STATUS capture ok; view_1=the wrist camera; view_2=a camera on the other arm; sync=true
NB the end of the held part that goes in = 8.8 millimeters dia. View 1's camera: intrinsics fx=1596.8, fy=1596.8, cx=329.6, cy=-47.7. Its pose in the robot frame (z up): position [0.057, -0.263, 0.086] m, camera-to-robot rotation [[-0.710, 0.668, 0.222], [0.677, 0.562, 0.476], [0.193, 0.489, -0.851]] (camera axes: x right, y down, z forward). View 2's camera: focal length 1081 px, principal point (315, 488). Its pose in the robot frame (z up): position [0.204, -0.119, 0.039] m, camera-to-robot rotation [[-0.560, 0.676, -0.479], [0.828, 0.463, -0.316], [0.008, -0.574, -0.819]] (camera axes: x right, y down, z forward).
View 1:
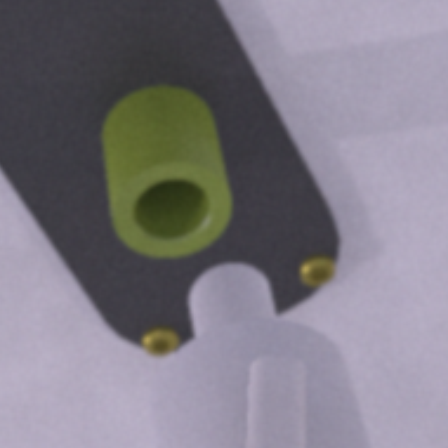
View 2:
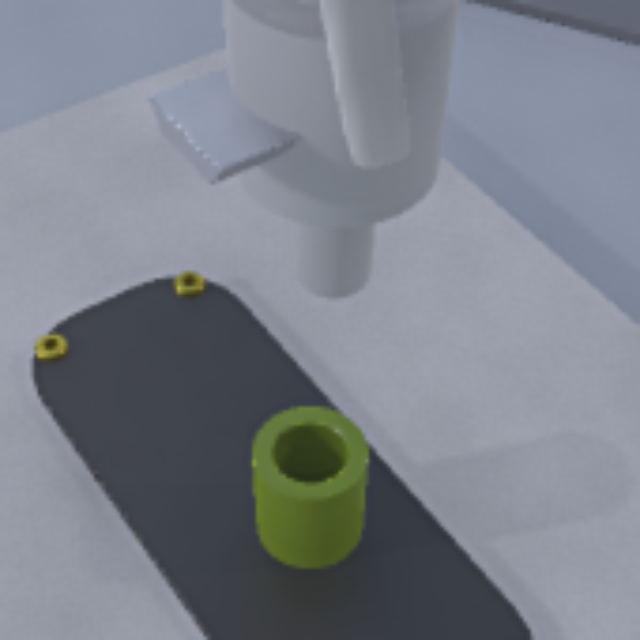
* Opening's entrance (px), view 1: (172, 210)
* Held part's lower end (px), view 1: (229, 293)
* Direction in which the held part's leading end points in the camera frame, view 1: [-0.19, -0.49, 0.85]
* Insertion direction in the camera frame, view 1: [-0.19, -0.49, 0.85]
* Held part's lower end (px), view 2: (333, 272)
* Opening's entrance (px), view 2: (310, 451)
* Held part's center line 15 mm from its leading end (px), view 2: (336, 163)
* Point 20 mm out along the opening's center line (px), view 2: (311, 343)
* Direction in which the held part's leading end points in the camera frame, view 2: [-0.01, 0.57, 0.82]
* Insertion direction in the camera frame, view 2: [-0.01, 0.57, 0.82]
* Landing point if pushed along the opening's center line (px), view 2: (329, 406)
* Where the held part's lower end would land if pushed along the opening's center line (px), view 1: (202, 163)
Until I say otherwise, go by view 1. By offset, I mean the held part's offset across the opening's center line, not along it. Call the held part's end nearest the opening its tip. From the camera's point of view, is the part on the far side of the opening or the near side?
The near side
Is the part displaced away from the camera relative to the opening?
No
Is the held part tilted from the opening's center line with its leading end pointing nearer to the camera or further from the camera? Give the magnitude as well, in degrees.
0°
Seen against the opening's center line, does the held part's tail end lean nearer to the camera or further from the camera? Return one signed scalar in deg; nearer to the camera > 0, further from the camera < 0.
0
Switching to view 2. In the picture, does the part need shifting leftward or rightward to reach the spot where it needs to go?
It needs shifting leftward.
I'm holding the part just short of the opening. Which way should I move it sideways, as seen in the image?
Left.
